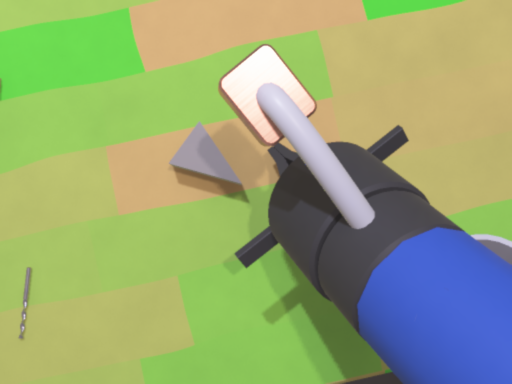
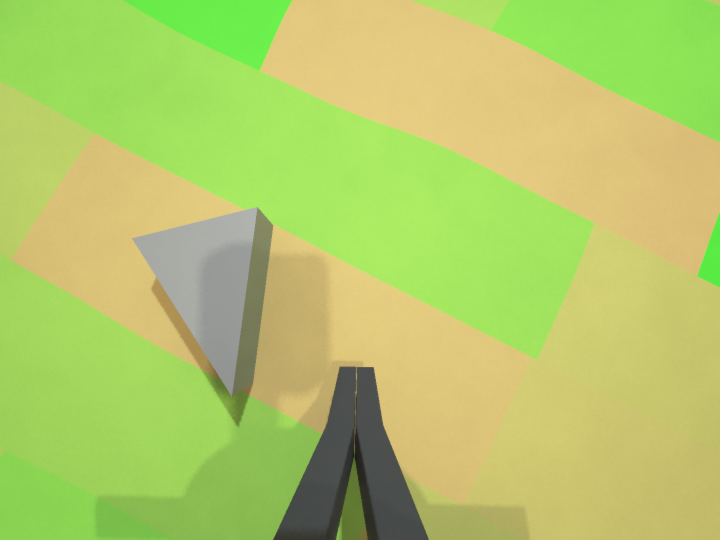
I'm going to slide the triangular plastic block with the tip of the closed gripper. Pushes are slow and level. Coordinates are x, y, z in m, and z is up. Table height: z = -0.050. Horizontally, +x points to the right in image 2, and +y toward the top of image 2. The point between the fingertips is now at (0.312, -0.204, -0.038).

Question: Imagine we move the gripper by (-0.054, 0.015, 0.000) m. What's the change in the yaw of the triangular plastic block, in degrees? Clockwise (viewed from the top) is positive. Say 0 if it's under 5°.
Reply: 49
